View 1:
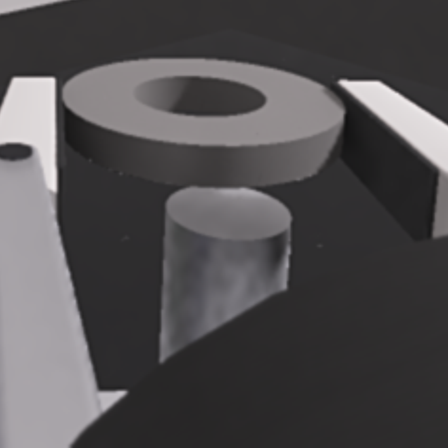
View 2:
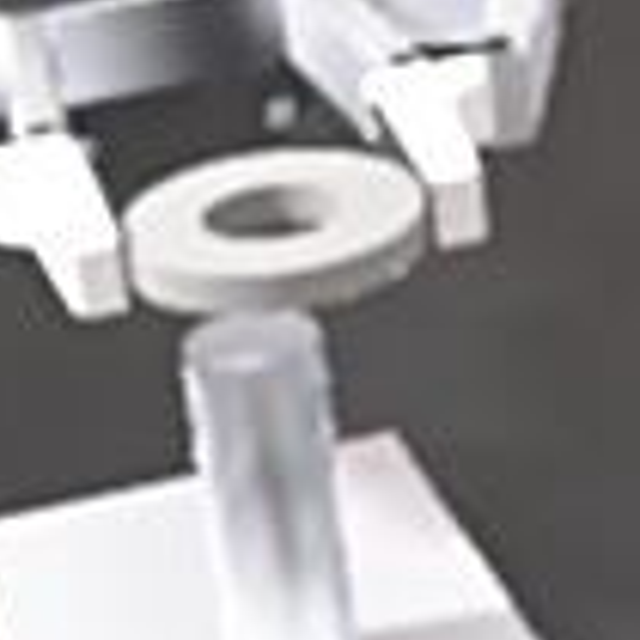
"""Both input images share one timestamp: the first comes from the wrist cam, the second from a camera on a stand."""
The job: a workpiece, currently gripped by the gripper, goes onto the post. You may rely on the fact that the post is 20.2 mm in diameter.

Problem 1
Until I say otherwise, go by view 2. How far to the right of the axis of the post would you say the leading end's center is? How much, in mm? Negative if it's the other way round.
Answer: 5.5
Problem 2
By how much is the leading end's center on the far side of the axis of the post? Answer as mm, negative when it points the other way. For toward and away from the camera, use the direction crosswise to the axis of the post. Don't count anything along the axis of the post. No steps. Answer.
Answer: 0.0
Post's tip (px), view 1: [227, 210]
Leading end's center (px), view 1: [197, 131]
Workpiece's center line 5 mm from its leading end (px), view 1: [198, 102]
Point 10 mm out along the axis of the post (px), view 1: [230, 153]
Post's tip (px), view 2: [250, 339]
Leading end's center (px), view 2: [276, 251]
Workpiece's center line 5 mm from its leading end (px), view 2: [272, 220]
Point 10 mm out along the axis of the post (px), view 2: [242, 277]
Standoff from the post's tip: 13.3 mm
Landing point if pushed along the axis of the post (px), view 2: [287, 333]
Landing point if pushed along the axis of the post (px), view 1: [193, 208]
